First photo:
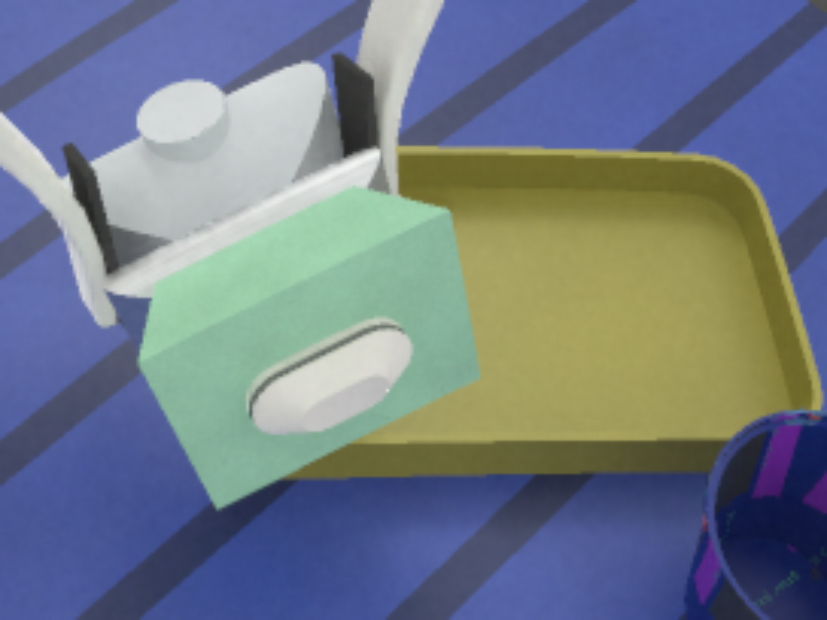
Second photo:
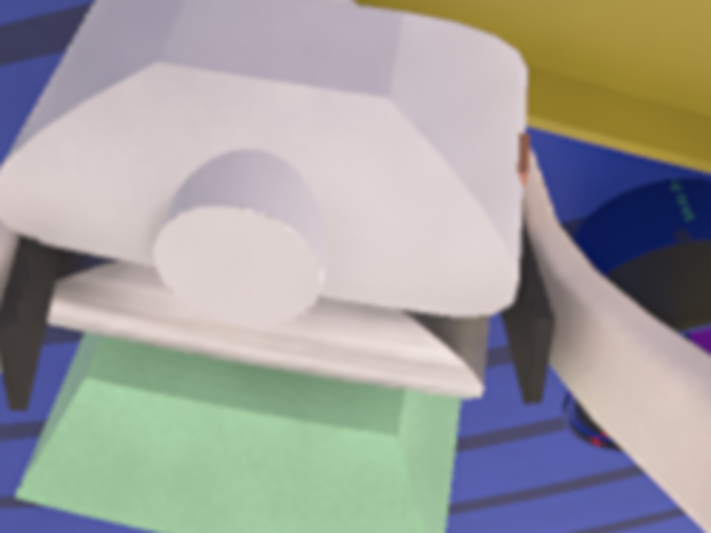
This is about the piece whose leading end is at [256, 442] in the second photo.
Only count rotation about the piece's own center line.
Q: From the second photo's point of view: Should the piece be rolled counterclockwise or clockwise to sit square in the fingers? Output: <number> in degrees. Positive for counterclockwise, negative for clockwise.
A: 12
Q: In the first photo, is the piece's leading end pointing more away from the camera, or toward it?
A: Toward
